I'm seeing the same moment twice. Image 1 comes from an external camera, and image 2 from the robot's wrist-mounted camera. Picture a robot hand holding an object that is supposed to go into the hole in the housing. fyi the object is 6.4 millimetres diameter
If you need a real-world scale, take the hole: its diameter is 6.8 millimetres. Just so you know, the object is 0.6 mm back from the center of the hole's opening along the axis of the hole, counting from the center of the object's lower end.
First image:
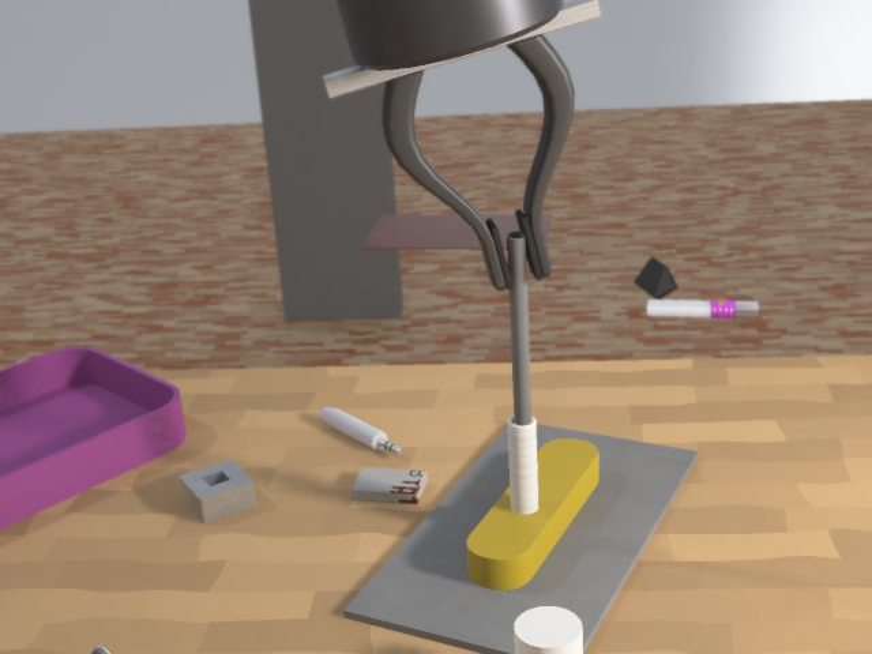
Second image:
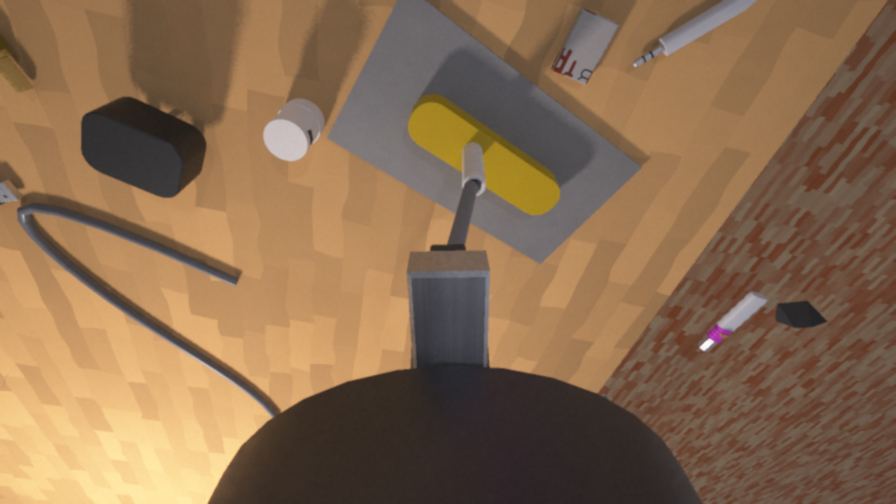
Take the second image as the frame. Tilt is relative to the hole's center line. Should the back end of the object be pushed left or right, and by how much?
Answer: Right, 7.7°
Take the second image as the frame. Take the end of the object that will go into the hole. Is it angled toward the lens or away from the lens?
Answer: Away from the lens
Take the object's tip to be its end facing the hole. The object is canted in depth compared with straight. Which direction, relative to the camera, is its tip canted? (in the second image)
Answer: Away from the camera
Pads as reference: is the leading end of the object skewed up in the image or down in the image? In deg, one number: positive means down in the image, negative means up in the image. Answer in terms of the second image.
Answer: -9.7
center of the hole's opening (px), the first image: [521, 420]
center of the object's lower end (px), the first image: [523, 420]
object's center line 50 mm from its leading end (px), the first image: [518, 301]
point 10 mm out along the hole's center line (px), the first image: [520, 395]
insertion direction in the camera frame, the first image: [0.06, 0.92, 0.39]
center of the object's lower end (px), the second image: [470, 187]
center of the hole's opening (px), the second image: [474, 186]
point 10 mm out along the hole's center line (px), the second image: [474, 197]
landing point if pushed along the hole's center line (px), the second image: [470, 186]
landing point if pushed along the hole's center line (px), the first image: [523, 421]
